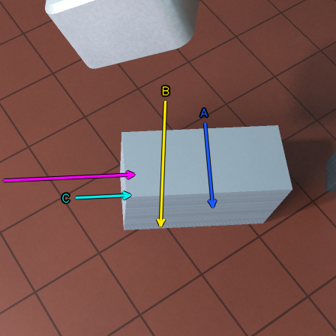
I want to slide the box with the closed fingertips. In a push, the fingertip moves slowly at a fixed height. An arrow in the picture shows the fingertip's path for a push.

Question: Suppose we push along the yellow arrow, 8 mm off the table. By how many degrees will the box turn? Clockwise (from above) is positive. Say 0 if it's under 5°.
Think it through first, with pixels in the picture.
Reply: The push goes from (165, 101) to (160, 225).
In the picture, it goes mostly down.
The center of mass is at (196, 180). Projected to the push's height, it's at (192, 190).
The push's line passes left of the center of mass.
Pushing down, left of the center of mass, turns it counterclockwise.
Answer: -58
